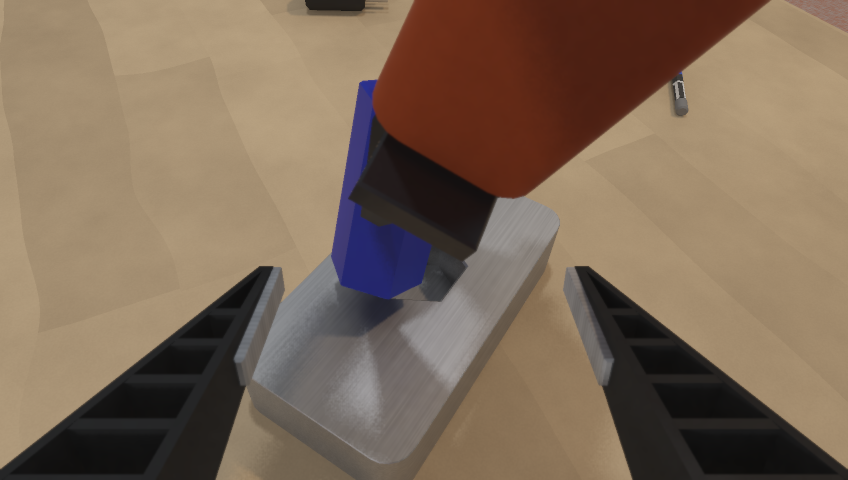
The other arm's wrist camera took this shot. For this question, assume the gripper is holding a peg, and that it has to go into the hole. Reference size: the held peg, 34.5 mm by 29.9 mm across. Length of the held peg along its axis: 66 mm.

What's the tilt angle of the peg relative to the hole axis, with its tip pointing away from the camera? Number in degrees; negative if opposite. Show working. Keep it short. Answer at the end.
Tip at [375, 271]
10 mm back along its center line: [380, 248]
If it were straight, that would be at [375, 254]
The difference has a component of 6.4 px away from the camera
At about 2.16 px/mm, that's 6.4 / 2.16 = 3.0 mm
Its top leans asin(3.0 / 10) = 17° that way, so its tip points towards the camera
Answer: -17
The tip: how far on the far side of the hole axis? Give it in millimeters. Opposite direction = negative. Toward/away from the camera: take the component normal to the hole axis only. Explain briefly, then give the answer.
Tip at [375, 271], hole at [415, 263]
Gap along the axis ≈ 11.2 mm
Pushed straight in, it lands at [376, 290]
Its miss has a component of 27.8 px towards the camera
Scale that way ≈ 2.04 px/mm
Offset = 27.8 / 2.04 = 13.6 mm
Answer: -13.6
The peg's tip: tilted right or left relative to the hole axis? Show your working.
Tip at [375, 271]
10 mm back along its center line: [380, 248]
If it were straight, that would be at [375, 254]
The difference has a component of 5.0 px right
At about 2.85 px/mm, that's 5.0 / 2.85 = 1.8 mm
Its top leans asin(1.8 / 10) = 10° that way, so its tip points left
Answer: left
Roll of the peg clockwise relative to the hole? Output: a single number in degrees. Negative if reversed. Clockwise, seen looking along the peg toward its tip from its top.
11
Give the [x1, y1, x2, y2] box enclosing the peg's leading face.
[334, 248, 416, 297]
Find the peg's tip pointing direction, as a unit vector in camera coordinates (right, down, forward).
[-0.22, 0.84, 0.49]
